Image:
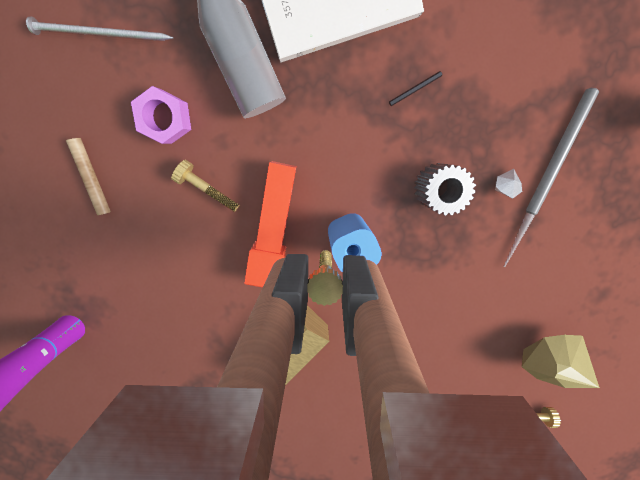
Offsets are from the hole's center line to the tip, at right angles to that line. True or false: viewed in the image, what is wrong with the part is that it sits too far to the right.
False
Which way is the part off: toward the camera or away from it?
Toward the camera, 4.9 mm.
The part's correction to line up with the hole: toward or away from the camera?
Away
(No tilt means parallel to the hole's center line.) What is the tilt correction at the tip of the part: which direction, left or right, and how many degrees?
Left, 3°
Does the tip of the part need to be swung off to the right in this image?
No.
